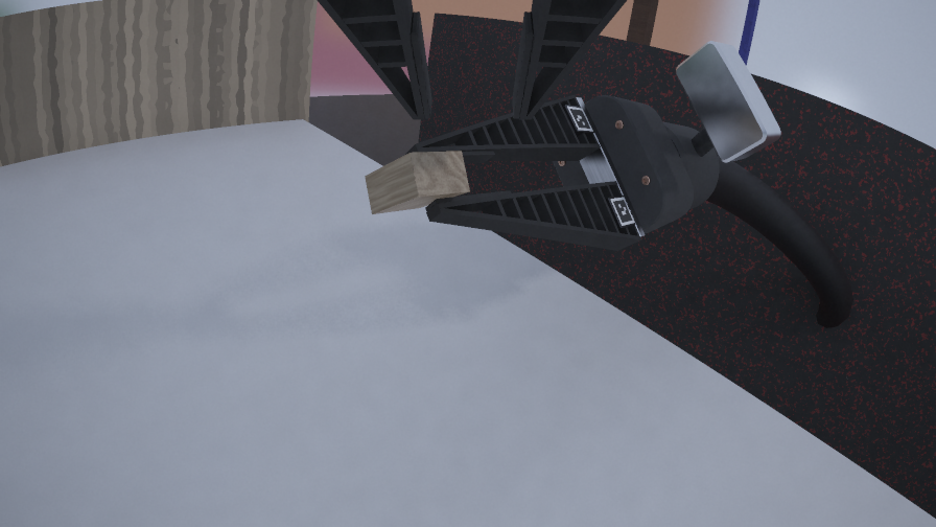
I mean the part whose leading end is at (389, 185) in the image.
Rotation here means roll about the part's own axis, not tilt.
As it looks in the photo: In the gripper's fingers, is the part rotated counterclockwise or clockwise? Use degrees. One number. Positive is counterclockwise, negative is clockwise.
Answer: -14
